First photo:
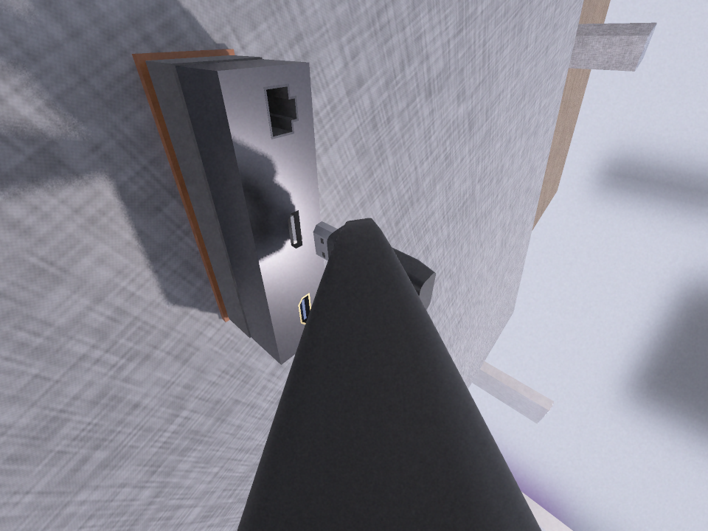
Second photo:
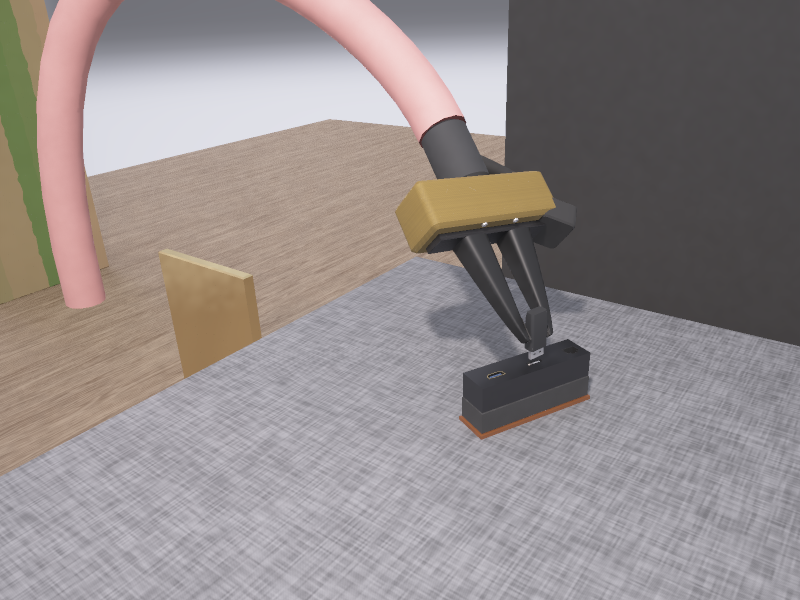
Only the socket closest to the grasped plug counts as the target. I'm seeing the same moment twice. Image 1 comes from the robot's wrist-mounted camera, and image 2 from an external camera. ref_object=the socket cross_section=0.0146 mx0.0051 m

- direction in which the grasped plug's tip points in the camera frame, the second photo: [0.07, 0.88, 0.47]
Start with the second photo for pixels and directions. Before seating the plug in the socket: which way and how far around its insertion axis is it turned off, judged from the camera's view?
counterclockwise 5°
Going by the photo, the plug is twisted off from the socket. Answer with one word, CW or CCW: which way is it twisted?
CCW
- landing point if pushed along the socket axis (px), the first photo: [303, 232]
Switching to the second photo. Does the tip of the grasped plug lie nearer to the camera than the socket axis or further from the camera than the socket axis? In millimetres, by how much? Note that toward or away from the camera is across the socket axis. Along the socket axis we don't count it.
nearer, 4.2 mm
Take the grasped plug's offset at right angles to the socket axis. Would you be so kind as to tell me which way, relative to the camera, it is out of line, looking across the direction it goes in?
Toward the camera
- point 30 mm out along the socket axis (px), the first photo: [358, 263]
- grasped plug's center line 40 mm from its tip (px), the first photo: [416, 292]
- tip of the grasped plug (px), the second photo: [535, 356]
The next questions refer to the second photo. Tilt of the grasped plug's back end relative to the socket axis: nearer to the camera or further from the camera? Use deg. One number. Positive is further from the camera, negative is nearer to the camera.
-3
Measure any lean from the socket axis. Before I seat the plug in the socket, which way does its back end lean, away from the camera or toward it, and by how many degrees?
Toward the camera, by 3 degrees.
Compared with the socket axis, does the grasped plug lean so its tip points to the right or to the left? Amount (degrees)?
right, 1°
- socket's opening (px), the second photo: [534, 362]
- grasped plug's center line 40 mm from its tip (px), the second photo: [536, 314]
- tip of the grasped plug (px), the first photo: [318, 240]
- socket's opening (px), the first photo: [295, 230]
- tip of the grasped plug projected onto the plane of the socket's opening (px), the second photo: [534, 364]
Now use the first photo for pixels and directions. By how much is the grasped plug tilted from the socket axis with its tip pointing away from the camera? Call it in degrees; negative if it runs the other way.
-3
